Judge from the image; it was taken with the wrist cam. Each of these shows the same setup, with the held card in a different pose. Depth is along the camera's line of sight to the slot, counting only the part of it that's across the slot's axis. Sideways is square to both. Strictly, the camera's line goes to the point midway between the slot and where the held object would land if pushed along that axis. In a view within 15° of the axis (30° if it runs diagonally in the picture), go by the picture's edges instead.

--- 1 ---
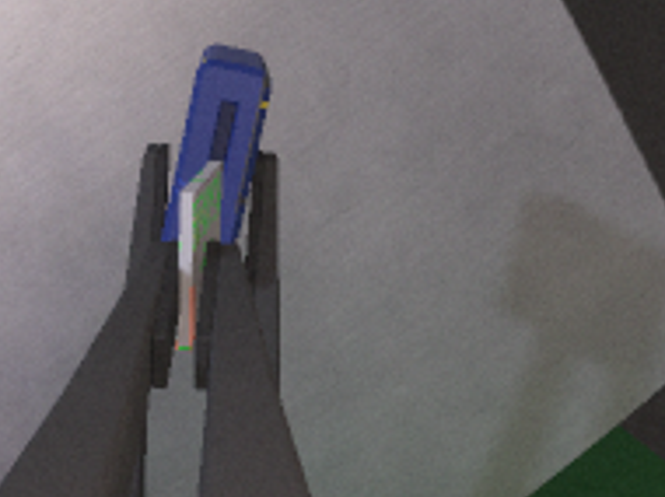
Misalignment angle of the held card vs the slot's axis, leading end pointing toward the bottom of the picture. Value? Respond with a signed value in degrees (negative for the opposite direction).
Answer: 1.3
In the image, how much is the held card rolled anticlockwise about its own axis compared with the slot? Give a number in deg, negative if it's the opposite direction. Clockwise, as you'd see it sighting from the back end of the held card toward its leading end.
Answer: 10.8
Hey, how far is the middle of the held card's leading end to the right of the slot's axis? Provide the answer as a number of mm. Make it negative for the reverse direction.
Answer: 0.0
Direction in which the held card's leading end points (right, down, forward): [0.14, -0.05, 0.99]

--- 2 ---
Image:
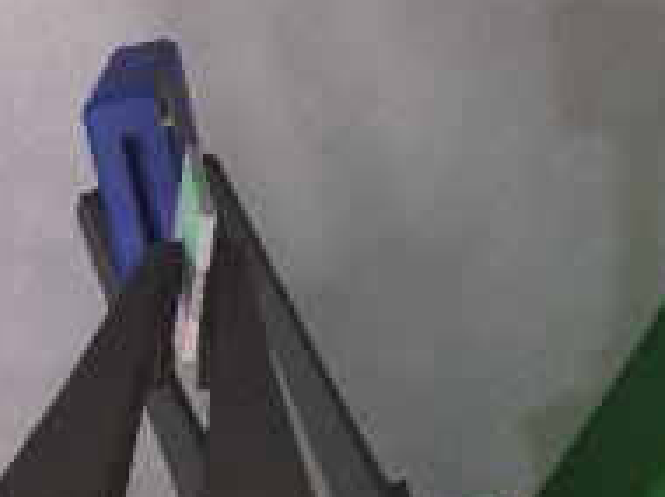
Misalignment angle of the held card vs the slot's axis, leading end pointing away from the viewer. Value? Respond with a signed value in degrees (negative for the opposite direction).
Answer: -1.2
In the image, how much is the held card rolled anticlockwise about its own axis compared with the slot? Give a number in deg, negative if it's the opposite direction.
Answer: -19.0
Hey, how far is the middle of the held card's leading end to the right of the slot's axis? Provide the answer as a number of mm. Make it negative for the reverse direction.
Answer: 6.5
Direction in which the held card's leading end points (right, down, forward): [-0.09, -0.24, 0.97]

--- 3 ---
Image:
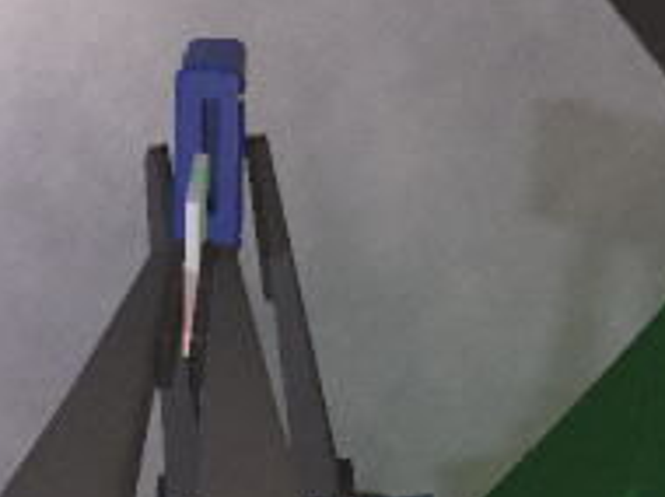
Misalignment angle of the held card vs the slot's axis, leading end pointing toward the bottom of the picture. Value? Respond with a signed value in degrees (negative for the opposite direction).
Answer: 0.0
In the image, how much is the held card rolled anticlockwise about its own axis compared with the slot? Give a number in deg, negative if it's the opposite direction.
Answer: 0.0
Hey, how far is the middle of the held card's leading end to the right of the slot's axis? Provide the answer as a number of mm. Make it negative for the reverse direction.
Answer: 0.0
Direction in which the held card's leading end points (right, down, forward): [0.03, -0.14, 0.99]

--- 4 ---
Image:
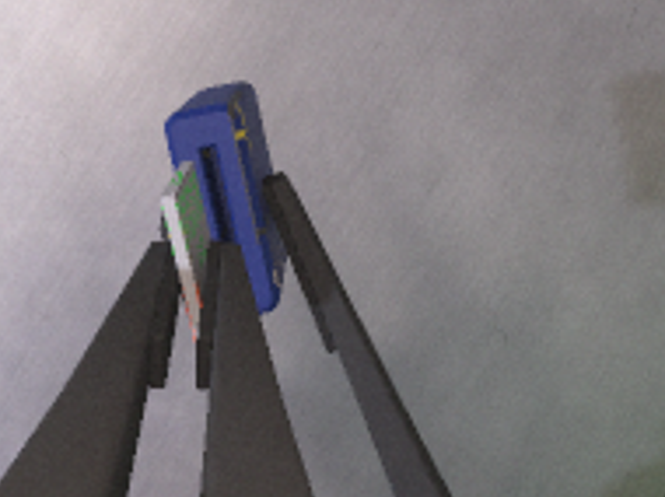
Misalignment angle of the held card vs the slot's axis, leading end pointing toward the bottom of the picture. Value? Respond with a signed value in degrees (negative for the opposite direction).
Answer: 0.4
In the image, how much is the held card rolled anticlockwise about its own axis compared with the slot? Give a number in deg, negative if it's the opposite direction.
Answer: 0.1
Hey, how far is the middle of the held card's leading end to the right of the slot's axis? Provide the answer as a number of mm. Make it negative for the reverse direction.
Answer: -1.1
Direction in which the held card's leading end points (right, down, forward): [0.07, -0.07, 1.00]

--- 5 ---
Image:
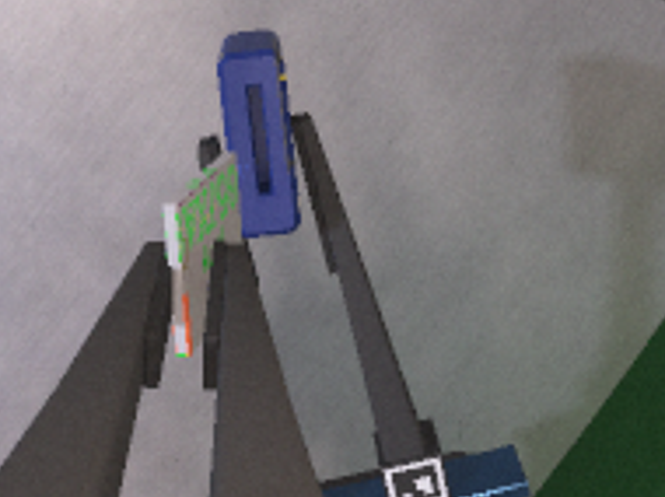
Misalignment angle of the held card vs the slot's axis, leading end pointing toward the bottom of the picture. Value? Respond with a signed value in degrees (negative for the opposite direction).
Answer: -2.5
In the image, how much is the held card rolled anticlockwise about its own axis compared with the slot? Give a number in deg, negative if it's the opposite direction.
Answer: -2.8
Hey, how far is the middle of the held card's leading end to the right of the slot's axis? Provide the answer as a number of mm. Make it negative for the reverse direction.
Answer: -4.7
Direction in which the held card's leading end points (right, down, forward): [0.29, -0.16, 0.94]

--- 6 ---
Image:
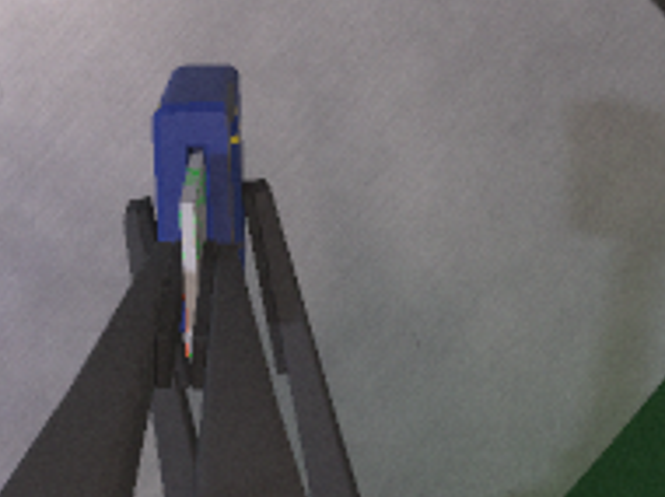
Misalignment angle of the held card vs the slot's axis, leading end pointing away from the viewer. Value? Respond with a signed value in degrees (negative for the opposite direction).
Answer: -0.1
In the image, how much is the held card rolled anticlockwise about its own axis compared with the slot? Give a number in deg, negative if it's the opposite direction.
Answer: 0.0
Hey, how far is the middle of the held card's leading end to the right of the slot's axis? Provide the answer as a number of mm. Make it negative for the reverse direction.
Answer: 0.1
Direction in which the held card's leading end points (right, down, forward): [0.03, -0.14, 0.99]

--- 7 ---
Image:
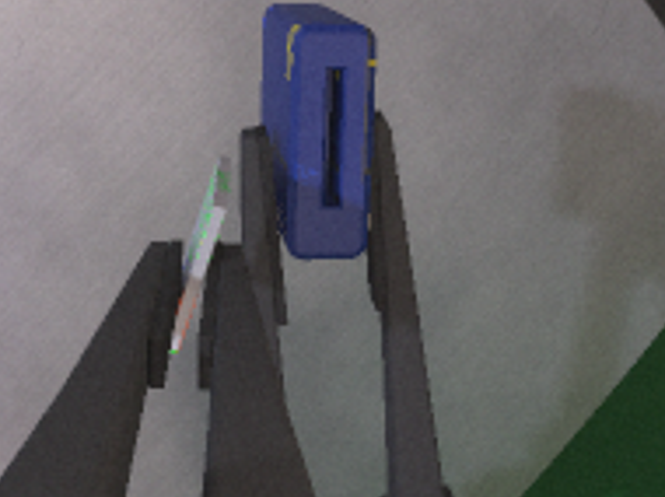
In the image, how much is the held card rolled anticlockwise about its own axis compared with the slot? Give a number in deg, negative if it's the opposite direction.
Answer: -16.9
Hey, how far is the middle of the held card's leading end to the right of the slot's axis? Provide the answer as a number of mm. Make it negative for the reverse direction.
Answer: -26.7
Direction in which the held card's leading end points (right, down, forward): [0.03, -0.14, 0.99]

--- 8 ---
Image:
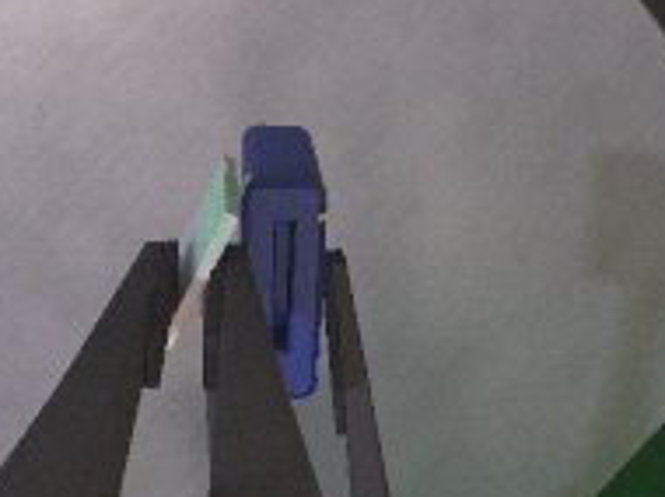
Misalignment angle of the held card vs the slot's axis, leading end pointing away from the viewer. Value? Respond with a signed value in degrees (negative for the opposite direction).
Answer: -1.6
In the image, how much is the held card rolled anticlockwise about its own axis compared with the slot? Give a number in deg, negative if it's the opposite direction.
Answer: -24.8
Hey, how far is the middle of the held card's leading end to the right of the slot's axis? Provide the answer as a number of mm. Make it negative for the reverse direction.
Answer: -14.6
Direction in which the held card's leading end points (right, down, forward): [0.00, -0.18, 0.98]
